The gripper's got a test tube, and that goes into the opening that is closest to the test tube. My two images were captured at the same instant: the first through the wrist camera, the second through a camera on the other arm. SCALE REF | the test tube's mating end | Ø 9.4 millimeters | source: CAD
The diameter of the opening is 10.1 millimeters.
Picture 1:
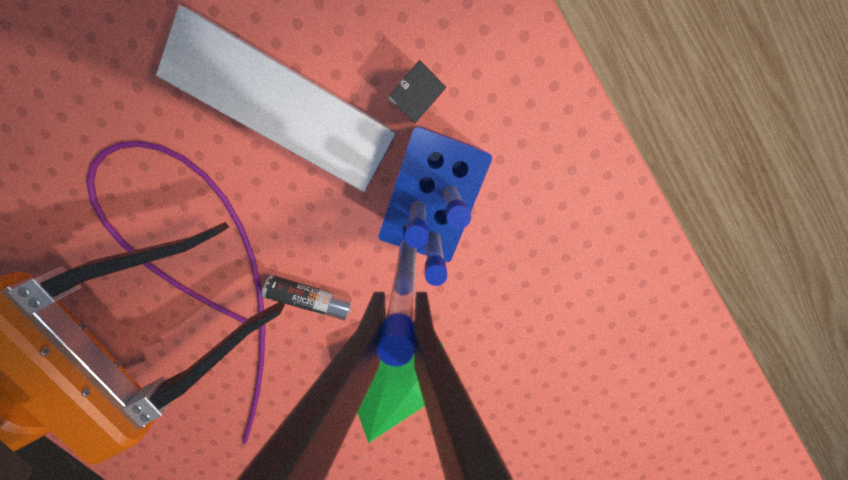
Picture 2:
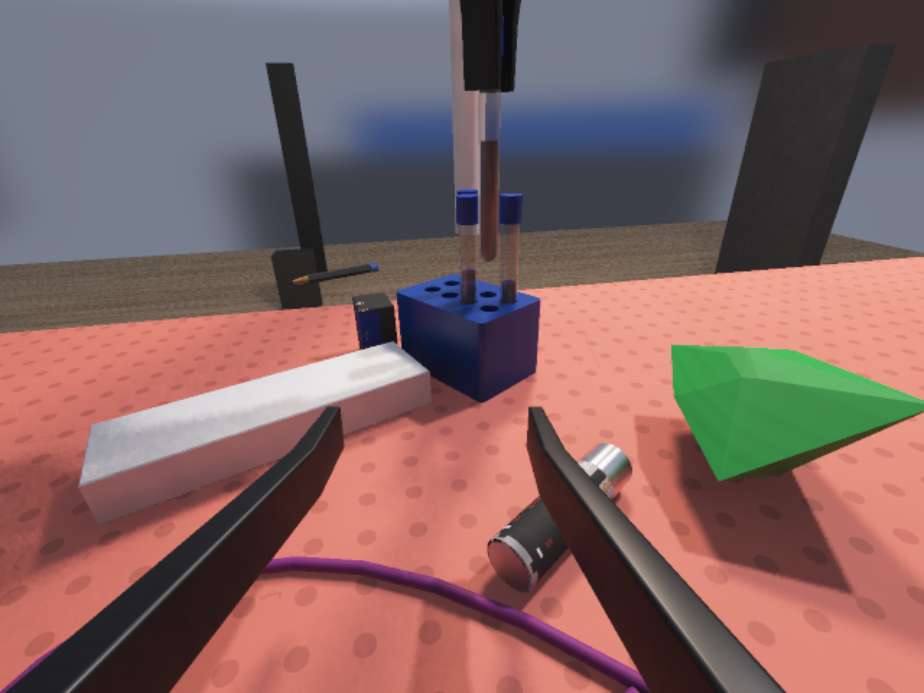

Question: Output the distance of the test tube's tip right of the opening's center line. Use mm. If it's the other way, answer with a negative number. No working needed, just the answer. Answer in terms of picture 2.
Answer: -0.3
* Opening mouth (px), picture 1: [410, 231]
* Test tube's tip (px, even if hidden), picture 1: [408, 244]
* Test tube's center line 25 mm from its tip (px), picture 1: [406, 260]
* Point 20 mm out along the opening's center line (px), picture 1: [408, 242]
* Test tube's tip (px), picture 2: [489, 262]
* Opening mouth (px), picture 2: [489, 308]
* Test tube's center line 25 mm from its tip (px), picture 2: [489, 211]
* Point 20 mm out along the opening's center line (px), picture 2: [489, 271]
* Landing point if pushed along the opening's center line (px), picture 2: [488, 308]
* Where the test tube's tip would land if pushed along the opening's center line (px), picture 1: [410, 231]
